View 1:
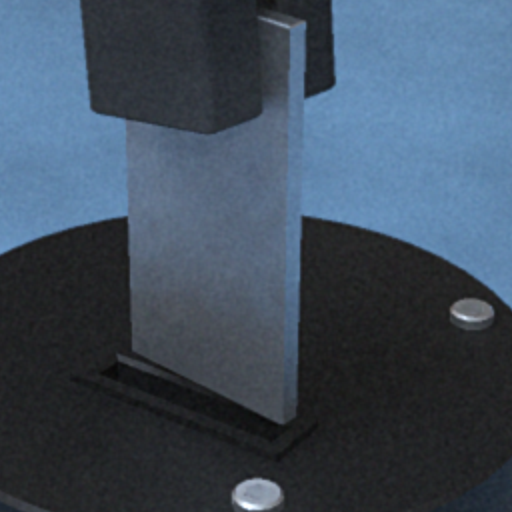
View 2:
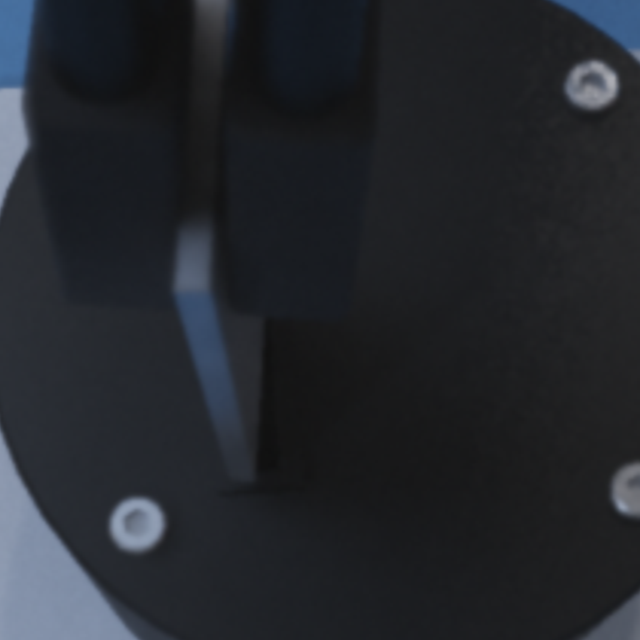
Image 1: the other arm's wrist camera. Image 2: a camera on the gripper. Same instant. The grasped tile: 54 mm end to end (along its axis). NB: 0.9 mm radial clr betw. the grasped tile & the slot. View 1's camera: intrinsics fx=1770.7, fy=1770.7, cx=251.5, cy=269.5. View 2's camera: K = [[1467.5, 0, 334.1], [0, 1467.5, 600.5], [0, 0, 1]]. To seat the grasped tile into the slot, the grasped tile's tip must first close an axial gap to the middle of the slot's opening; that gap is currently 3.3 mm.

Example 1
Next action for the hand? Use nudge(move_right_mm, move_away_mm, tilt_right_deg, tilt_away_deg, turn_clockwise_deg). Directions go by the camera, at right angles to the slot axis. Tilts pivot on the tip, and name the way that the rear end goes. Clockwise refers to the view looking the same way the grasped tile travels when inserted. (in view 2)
nudge(0.4, 3.4, 1, 0, -7)

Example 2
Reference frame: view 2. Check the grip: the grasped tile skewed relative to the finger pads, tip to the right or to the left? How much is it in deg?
Right, 4°

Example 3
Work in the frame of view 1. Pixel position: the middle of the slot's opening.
(191, 396)

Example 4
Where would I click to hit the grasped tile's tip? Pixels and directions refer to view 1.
(211, 383)

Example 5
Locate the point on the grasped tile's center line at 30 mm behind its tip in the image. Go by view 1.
(211, 180)

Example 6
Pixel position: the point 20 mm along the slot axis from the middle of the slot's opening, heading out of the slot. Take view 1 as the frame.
(192, 264)

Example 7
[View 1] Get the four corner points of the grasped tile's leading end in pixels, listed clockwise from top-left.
(132, 352), (146, 344), (296, 417), (282, 426)

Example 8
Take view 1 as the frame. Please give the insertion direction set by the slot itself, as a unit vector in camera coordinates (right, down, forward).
[-0.02, 0.88, 0.48]

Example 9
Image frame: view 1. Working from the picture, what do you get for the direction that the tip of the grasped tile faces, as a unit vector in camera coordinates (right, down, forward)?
[-0.01, 0.87, 0.49]

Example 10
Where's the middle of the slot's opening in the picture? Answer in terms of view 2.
(251, 346)

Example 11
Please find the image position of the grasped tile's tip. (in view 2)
(249, 365)

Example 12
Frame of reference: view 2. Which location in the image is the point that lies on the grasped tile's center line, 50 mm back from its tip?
(208, 149)

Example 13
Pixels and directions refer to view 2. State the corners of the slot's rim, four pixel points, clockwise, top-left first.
(223, 230), (262, 228), (279, 465), (239, 468)

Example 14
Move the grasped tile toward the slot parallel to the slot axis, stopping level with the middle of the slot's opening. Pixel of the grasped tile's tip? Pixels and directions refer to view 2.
(250, 375)

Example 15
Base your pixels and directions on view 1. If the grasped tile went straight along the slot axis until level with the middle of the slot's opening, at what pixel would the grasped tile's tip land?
(211, 405)

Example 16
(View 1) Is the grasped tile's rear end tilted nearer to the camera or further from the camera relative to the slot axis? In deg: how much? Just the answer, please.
Nearer, 1°
